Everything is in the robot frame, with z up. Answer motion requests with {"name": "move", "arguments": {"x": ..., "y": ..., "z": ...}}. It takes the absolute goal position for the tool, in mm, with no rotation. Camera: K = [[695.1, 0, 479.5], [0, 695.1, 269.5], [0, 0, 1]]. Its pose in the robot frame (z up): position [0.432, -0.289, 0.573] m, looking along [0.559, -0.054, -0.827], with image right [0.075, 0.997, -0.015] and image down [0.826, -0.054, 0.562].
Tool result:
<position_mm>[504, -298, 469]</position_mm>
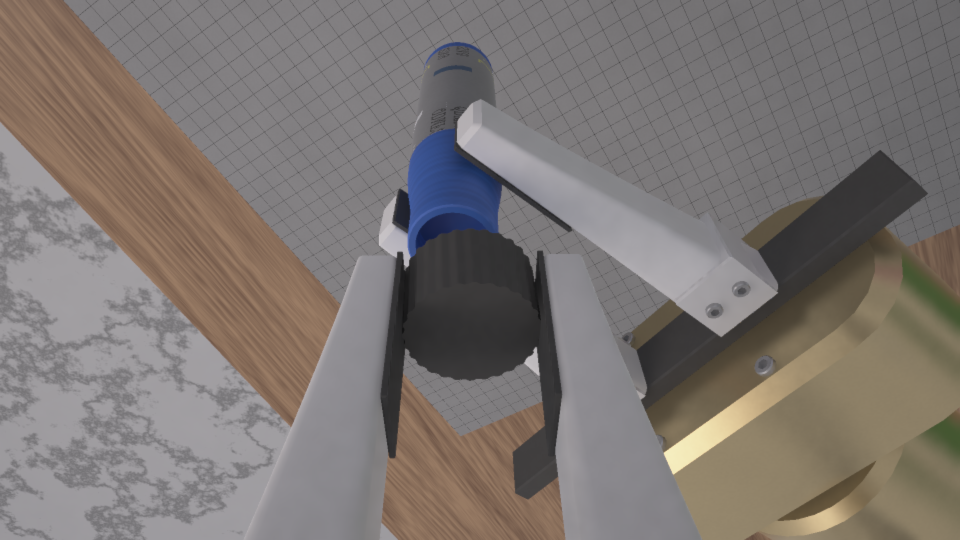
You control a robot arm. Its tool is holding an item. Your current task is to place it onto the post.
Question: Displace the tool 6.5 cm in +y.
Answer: {"name": "move", "arguments": {"x": 504, "y": -233, "z": 469}}
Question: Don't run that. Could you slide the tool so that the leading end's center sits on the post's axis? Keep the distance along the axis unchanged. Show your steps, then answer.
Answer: Now at [504, -298, 469]
Move by [0, -3, 0]
x: 504 + 0 = 504
y: -298 - 3 = -301
z: 469 + 0 = 469
=> {"name": "move", "arguments": {"x": 504, "y": -301, "z": 469}}
